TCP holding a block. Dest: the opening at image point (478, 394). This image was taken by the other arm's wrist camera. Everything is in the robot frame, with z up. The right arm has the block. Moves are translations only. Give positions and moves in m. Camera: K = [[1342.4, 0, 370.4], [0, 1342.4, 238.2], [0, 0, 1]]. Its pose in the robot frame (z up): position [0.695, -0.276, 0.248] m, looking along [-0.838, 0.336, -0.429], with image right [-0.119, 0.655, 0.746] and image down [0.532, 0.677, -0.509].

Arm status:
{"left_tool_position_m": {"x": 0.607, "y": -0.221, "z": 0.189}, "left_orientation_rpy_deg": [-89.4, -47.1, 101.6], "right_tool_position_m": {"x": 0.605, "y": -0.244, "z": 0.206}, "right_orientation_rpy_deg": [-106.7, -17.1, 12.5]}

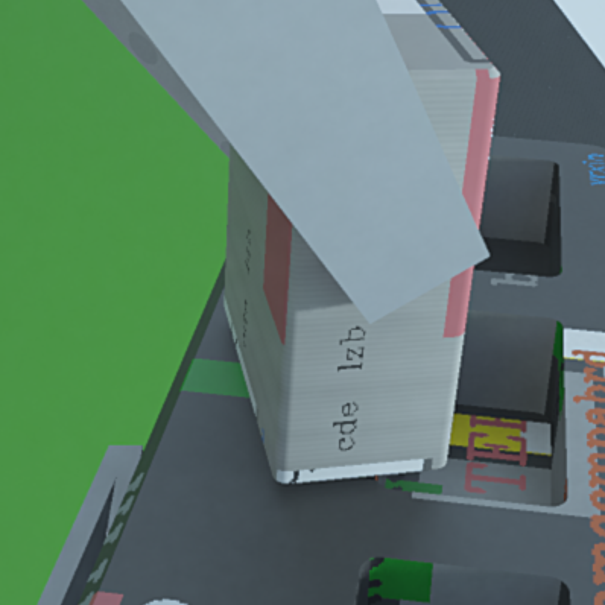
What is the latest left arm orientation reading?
[-89.4, -47.1, 101.6]
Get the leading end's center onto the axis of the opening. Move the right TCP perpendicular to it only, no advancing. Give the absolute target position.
{"x": 0.604, "y": -0.235, "z": 0.215}
